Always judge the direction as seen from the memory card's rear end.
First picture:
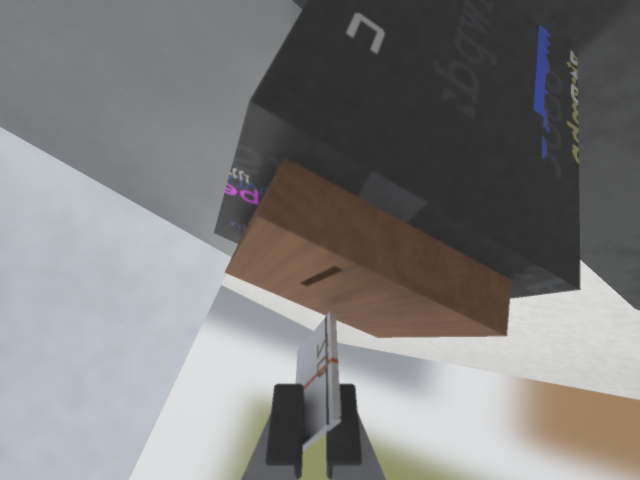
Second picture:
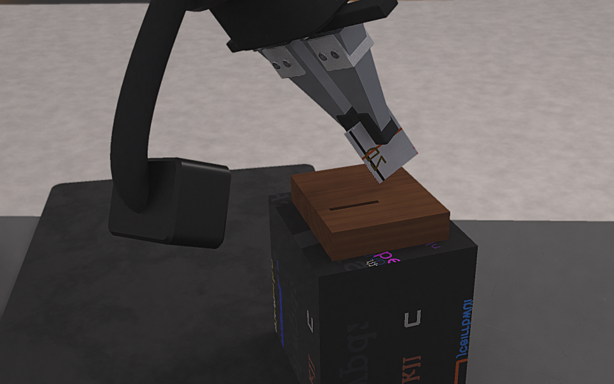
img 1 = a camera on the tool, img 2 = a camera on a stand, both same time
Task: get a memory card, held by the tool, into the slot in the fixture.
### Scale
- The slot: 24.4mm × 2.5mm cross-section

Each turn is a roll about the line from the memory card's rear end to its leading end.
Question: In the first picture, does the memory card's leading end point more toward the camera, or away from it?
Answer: Away

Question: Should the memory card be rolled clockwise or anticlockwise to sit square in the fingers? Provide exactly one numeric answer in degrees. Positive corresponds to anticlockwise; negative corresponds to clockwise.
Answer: 27

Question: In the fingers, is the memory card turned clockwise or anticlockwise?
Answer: Clockwise
